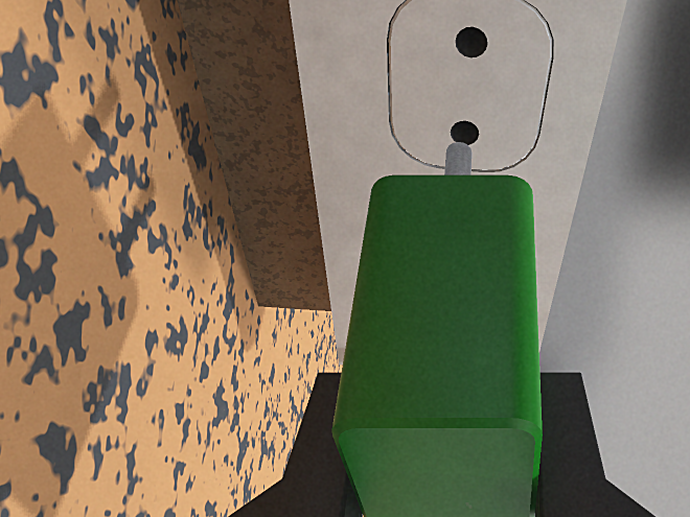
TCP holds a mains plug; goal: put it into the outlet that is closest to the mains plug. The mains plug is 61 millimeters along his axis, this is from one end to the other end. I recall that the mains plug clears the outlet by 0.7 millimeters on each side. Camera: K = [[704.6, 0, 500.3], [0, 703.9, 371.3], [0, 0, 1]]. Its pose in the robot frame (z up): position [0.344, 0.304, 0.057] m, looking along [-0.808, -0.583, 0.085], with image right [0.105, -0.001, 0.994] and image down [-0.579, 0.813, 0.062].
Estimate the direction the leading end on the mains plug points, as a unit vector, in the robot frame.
[0.00, -1.00, 0.00]

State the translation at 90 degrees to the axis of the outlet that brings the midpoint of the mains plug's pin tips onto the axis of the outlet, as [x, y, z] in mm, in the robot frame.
[7.9, 0.0, 0.0]

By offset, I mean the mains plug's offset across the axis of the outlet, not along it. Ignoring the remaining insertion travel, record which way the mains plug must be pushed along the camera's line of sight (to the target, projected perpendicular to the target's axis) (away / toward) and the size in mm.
Toward, 8 mm

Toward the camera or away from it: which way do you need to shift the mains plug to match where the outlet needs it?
Toward

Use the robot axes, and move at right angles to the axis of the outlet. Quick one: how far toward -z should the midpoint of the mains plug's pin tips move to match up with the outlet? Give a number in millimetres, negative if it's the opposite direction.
0

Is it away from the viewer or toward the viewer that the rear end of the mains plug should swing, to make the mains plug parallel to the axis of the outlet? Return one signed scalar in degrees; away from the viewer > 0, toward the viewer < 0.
0

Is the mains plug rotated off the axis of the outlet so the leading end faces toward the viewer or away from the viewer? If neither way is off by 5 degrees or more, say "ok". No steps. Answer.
ok

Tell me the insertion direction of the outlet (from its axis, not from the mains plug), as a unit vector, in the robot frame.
[0.00, -1.00, 0.00]

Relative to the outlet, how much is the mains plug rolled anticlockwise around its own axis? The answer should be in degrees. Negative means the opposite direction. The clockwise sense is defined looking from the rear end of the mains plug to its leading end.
6

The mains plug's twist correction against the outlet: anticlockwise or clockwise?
The twist correction is clockwise.

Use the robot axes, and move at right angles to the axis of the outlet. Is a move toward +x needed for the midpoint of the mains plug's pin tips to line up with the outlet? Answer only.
yes

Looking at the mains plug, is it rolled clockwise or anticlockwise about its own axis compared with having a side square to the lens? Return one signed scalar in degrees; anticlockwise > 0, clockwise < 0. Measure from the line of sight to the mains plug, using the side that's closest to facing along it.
5

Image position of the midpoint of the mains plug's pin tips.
(461, 194)

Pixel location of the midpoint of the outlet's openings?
(467, 90)

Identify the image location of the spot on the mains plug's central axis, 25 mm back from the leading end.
(456, 298)

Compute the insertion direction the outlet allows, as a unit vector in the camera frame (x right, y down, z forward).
[0.00, -0.81, 0.58]

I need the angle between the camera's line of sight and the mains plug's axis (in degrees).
40

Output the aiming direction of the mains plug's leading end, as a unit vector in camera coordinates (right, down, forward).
[0.00, -0.81, 0.58]

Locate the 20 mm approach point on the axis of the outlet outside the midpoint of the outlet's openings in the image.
(464, 157)

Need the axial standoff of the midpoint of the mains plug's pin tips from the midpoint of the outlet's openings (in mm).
20

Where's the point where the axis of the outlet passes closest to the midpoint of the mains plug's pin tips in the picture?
(464, 159)

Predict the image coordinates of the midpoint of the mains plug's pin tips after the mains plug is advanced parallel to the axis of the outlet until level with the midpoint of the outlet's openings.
(465, 126)
